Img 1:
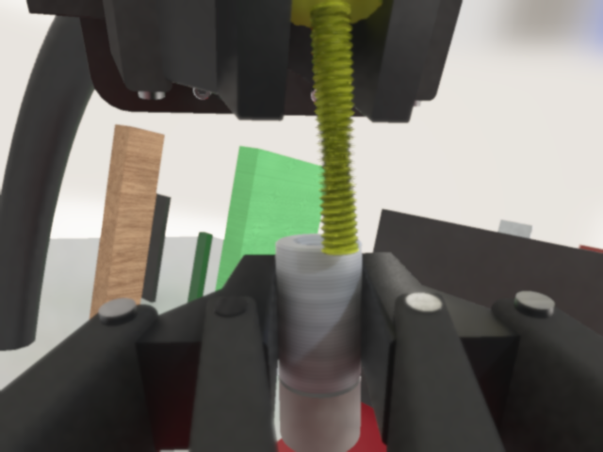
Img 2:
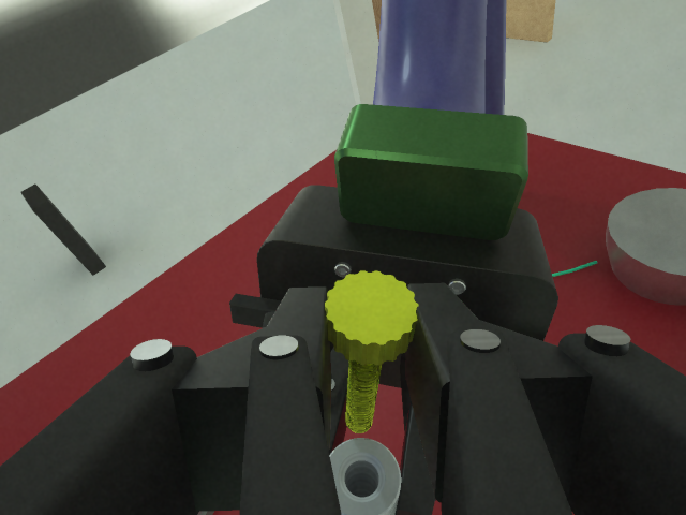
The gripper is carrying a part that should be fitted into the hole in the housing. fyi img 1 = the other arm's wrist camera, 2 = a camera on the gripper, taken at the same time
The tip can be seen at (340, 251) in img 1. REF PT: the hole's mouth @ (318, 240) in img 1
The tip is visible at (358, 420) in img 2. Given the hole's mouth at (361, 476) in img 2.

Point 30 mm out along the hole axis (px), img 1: (317, 69)
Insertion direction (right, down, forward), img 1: [0.01, 0.99, 0.15]
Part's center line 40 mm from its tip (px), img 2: (371, 307)
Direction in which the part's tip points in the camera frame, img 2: [-0.02, 0.70, 0.72]
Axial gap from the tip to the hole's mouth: 0.3 mm
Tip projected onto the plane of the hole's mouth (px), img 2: (358, 421)
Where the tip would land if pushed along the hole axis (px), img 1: (340, 253)
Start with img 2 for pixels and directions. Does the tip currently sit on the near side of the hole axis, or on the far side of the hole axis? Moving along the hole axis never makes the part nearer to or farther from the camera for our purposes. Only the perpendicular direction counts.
Far side
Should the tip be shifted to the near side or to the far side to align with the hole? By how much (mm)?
Near side, 11.3 mm
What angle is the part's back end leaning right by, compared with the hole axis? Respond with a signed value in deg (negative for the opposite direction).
3
